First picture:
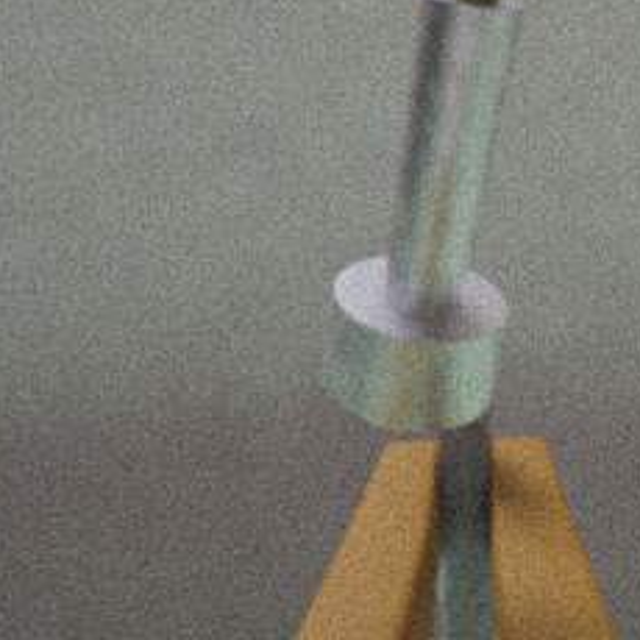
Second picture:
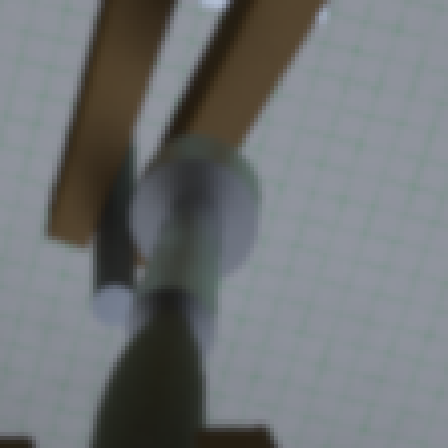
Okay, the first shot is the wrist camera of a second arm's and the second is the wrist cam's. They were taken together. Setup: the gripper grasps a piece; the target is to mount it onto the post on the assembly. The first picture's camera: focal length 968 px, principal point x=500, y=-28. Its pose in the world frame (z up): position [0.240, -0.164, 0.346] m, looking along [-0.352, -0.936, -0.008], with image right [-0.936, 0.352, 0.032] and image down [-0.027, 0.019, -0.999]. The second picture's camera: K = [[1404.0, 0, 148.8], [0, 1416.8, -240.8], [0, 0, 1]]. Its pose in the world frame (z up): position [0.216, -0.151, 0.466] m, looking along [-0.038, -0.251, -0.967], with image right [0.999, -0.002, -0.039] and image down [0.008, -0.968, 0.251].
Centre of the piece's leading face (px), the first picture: x=407, y=380
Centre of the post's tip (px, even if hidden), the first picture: x=461, y=320
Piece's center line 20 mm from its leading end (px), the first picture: x=443, y=169
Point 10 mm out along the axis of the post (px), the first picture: x=459, y=230
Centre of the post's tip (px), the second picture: x=114, y=306
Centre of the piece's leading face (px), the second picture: x=200, y=194
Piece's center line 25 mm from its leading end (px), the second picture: x=180, y=284
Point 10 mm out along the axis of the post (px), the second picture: x=114, y=358
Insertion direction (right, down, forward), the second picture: [-0.02, -0.27, 0.96]
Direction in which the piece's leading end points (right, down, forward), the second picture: [0.12, -0.08, 0.99]
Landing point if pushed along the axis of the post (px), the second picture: x=199, y=184
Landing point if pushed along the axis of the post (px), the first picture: x=408, y=404
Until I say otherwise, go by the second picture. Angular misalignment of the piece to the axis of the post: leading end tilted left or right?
Right
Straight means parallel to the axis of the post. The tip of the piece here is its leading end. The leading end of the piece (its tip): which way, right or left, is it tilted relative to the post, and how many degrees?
Right, 7.5°
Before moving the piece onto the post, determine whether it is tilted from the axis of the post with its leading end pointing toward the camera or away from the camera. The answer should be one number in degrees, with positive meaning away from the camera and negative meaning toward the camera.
11.4
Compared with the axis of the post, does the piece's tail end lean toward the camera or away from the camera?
Toward
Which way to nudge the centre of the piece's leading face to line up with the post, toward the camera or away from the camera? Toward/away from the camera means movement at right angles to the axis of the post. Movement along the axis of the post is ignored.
Away
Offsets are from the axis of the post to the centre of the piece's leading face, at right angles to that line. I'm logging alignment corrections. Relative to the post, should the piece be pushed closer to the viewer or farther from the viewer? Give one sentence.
It should be pushed farther from the viewer.
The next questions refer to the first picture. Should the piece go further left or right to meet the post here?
right
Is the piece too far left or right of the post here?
left
